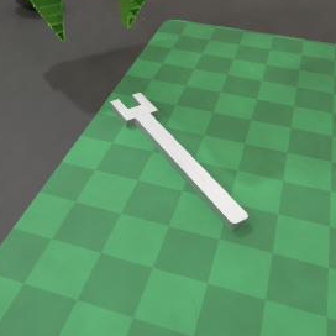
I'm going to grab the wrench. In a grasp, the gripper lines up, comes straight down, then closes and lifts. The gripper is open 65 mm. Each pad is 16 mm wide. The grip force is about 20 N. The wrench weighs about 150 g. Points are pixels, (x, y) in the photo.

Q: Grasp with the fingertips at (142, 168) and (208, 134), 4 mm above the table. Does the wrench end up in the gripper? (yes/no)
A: yes
